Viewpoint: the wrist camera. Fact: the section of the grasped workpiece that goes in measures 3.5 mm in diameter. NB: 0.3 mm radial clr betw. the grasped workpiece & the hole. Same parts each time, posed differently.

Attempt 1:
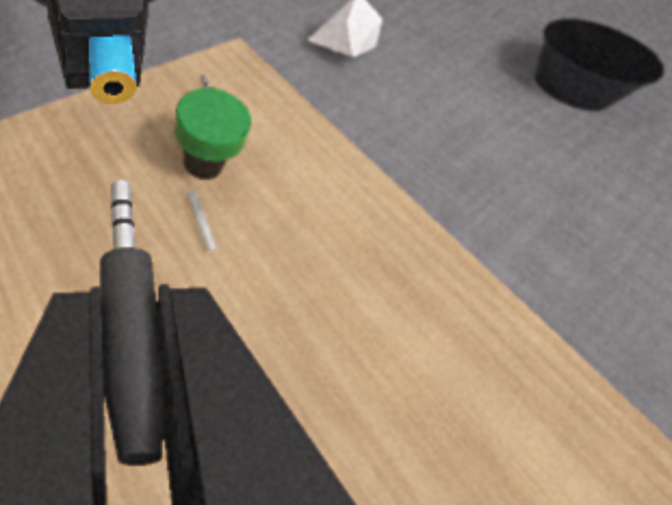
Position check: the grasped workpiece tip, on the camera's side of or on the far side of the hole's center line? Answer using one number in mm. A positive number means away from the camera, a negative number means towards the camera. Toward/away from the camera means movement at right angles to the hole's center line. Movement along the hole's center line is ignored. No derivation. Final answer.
0.0
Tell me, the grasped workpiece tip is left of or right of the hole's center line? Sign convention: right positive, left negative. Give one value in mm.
0.0
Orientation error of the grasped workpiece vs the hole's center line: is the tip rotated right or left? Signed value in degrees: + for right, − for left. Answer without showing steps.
0.0

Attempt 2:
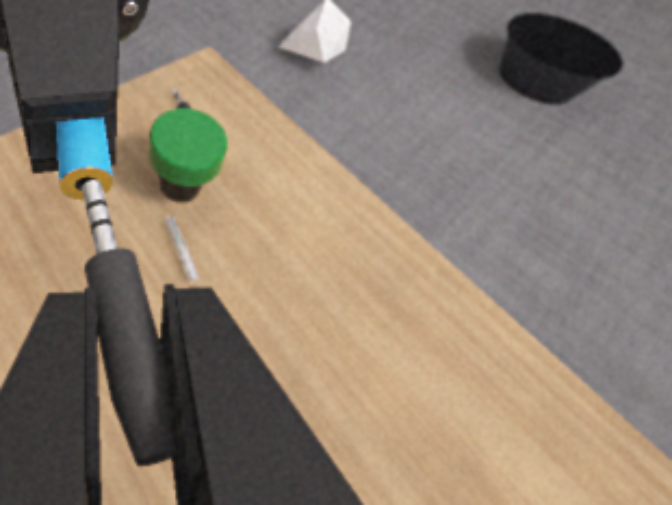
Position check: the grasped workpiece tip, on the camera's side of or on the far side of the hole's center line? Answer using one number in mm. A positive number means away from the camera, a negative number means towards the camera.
-3.7
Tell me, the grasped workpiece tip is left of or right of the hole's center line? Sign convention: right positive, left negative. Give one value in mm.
+0.8
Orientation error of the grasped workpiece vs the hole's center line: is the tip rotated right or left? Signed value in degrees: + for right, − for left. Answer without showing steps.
-6.2

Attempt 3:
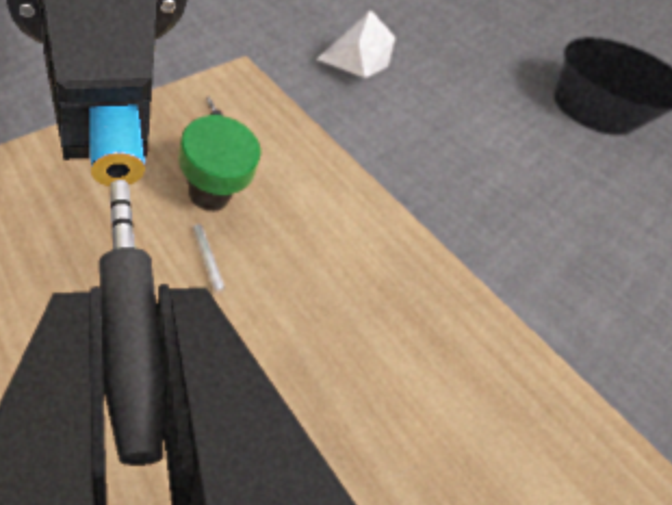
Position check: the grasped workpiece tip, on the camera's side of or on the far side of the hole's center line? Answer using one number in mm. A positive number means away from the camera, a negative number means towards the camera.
-0.1
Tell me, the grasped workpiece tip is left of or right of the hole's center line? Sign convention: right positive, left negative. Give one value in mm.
0.0
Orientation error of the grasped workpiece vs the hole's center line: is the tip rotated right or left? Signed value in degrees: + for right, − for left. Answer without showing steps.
-0.5

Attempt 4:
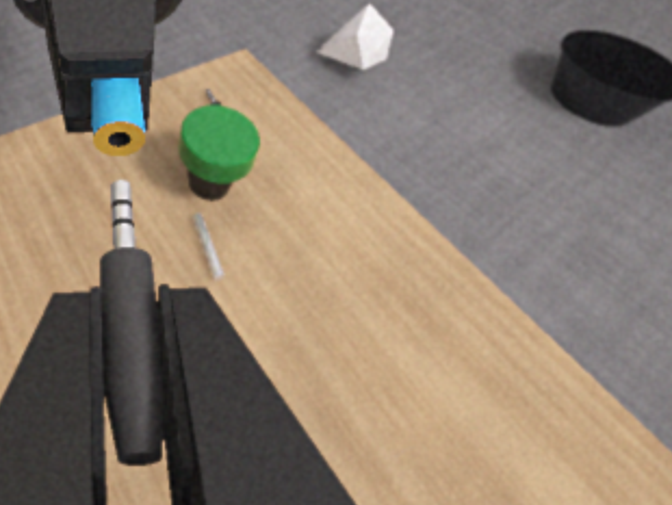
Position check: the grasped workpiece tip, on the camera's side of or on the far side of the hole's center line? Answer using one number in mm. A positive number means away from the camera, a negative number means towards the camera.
+1.8
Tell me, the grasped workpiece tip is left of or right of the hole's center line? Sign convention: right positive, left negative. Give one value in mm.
-0.4
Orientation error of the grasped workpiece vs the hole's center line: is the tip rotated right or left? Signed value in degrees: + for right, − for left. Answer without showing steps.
0.0

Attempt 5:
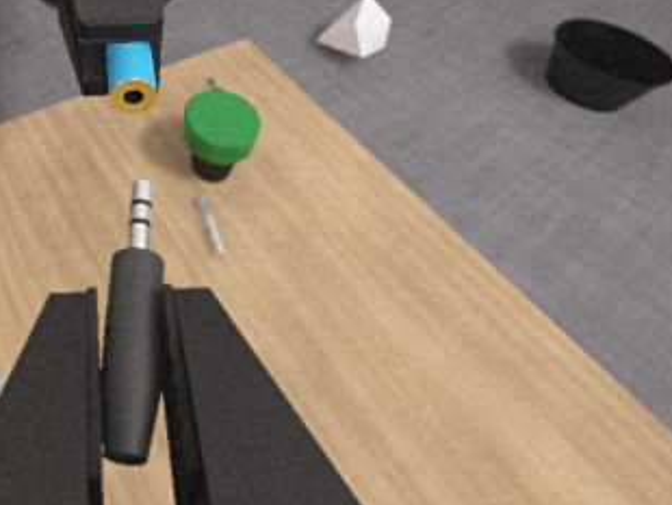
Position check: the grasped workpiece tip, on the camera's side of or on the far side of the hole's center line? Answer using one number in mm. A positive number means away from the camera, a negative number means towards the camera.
+1.2
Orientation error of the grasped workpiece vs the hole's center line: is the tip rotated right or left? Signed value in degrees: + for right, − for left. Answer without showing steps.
+8.3

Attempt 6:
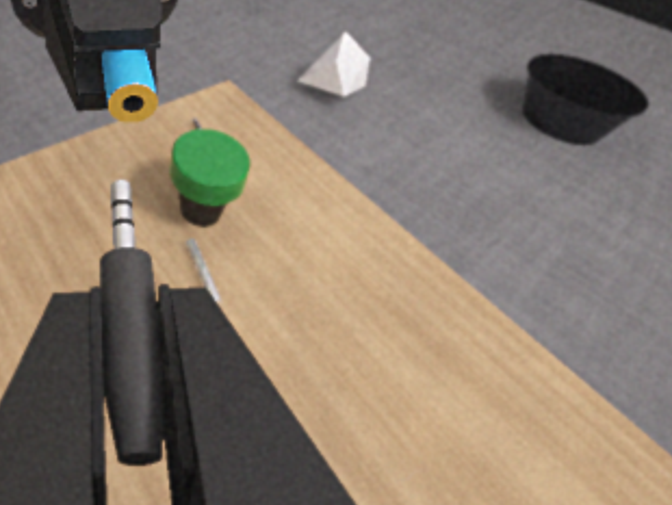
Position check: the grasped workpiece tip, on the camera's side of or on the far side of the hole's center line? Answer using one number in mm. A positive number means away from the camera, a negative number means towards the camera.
+4.8
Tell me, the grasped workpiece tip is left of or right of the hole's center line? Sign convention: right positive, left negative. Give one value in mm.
-4.7
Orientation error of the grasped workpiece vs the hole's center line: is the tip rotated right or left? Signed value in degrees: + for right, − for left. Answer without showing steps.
+3.4

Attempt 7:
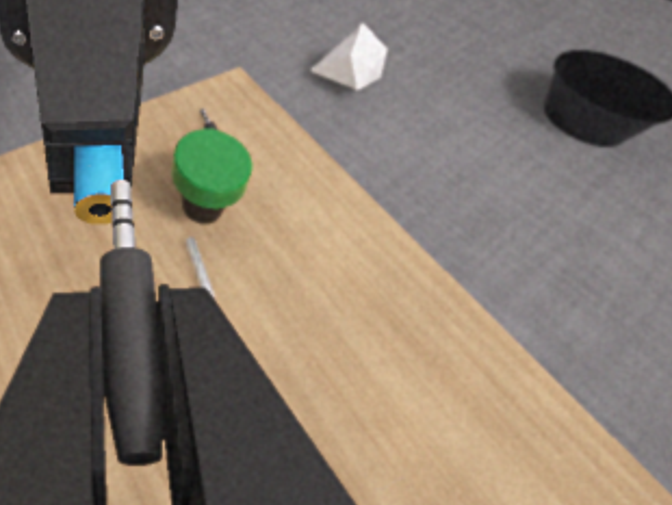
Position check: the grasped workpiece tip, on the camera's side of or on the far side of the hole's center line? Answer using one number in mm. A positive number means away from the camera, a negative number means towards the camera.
-9.3
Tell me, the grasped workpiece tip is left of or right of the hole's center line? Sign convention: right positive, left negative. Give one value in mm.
+3.8
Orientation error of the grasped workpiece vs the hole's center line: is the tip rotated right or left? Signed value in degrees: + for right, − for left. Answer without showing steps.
0.0
